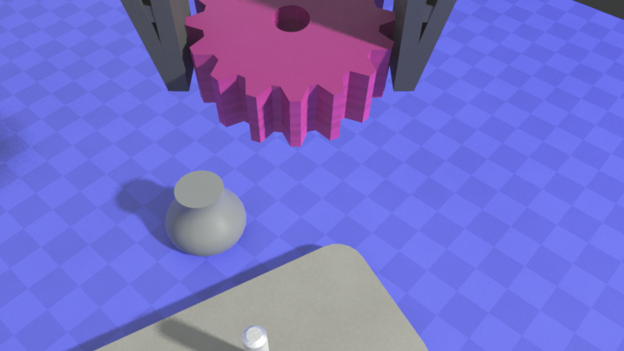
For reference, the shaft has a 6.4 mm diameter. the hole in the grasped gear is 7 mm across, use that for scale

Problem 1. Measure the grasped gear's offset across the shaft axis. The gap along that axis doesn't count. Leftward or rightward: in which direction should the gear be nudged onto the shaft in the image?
Leftward

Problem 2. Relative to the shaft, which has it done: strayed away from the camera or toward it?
away

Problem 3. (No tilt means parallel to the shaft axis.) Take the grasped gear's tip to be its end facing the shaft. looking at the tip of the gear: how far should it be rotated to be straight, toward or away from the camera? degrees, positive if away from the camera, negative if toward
-10°
